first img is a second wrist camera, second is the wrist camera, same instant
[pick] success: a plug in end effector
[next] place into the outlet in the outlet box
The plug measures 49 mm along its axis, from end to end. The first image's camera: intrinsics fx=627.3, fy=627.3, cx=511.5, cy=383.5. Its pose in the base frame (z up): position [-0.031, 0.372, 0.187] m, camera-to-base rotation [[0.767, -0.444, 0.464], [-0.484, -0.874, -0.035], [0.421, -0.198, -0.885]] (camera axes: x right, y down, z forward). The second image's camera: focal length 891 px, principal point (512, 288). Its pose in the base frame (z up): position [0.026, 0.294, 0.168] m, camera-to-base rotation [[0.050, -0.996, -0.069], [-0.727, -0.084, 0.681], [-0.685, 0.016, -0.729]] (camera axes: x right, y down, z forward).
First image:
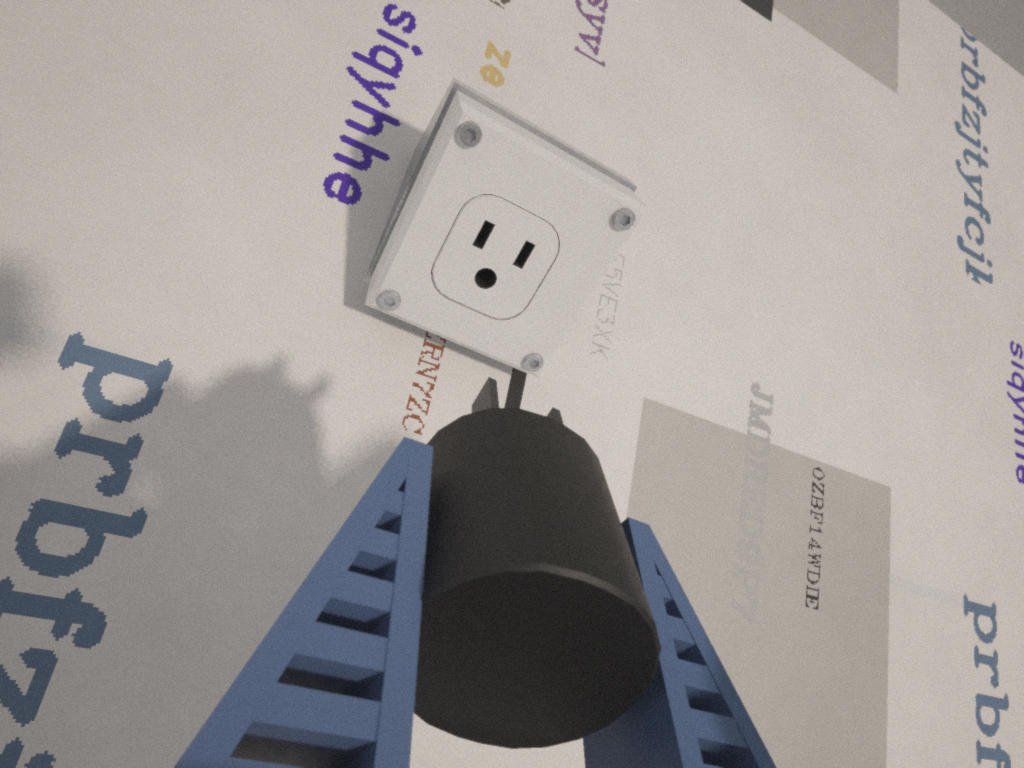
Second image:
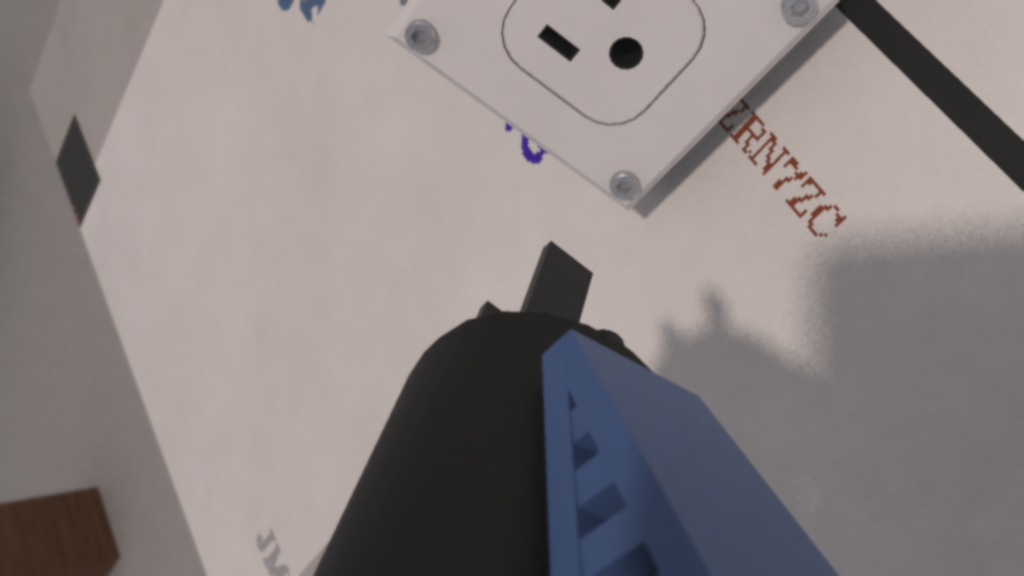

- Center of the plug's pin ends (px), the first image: (501, 429)
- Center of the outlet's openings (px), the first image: (495, 260)
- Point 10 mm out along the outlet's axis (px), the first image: (498, 274)
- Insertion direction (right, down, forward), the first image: [-0.10, -0.53, 0.84]
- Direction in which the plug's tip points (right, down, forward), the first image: [-0.07, -0.45, 0.89]
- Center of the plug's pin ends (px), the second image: (568, 313)
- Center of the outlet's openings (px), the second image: (601, 34)
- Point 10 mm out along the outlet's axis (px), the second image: (597, 55)
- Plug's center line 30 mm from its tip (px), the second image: (509, 512)
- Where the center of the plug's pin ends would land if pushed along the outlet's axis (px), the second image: (606, 62)
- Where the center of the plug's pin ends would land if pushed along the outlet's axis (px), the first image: (476, 268)
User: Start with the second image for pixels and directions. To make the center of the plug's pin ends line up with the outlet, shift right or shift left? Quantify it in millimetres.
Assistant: Left, 1.8 mm
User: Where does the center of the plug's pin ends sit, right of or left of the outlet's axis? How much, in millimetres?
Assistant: Right, 1.8 mm
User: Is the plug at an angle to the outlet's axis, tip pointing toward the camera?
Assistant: Yes
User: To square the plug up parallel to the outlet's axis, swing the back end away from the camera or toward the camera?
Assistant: Toward
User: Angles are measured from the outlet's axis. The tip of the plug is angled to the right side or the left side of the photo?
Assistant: It is angled to the right side.
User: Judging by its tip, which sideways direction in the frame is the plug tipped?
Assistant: Right
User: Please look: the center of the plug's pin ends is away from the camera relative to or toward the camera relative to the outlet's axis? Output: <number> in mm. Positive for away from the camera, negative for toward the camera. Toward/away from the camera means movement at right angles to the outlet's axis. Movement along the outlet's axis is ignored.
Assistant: +5.3
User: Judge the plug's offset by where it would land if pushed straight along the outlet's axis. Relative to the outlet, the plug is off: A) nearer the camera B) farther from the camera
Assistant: B
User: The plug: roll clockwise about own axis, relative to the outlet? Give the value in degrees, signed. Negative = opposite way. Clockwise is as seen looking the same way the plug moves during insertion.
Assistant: +1
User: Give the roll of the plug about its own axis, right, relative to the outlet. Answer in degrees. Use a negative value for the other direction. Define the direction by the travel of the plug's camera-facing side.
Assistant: +1
